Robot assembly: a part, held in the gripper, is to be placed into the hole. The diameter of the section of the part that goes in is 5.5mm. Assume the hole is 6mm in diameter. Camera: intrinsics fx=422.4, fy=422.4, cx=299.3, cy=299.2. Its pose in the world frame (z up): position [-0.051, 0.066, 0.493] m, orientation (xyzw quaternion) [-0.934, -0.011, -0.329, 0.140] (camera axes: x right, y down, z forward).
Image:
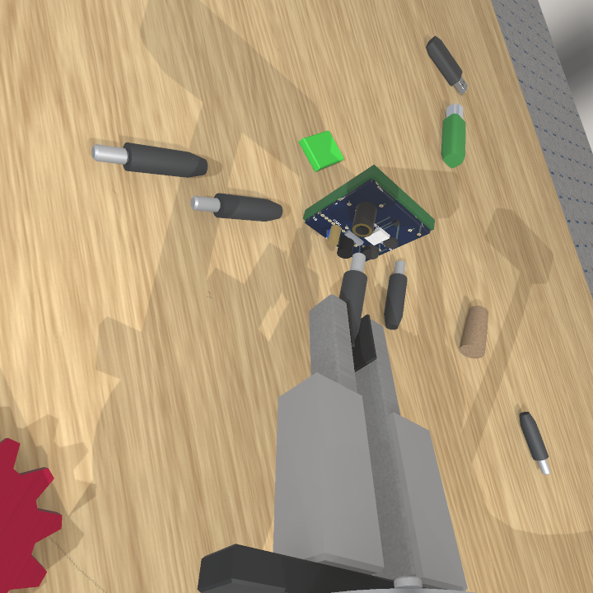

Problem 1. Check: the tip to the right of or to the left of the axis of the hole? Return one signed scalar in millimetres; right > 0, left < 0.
0.8
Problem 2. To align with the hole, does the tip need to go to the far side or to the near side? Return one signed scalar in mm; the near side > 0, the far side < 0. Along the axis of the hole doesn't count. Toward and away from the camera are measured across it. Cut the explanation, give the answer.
2.4
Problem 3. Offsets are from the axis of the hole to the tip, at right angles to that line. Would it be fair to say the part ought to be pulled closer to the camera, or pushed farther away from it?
pulled
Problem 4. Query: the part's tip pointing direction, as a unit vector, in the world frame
[0.37, 0.93, -0.01]
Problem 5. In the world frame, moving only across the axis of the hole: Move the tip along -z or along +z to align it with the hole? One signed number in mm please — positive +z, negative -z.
1.4
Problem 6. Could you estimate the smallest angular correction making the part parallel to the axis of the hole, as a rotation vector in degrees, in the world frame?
[1, 0, 0]
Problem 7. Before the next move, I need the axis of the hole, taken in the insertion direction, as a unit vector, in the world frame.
[0.37, 0.93, 0.00]
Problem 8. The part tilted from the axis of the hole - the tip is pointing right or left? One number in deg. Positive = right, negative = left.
-1
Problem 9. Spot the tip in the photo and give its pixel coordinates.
[359, 255]
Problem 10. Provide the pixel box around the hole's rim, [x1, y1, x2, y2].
[355, 225, 369, 234]
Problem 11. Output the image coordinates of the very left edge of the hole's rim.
[355, 229]
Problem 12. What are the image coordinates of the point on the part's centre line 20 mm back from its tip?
[351, 296]
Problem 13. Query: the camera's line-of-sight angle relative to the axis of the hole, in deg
51 degrees
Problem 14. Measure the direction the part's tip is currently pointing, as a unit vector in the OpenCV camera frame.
[0.21, -0.85, 0.49]
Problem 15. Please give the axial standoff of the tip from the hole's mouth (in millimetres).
11.3 mm
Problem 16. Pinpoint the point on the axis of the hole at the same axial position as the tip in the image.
[358, 251]
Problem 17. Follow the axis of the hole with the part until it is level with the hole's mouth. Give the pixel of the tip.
[363, 234]
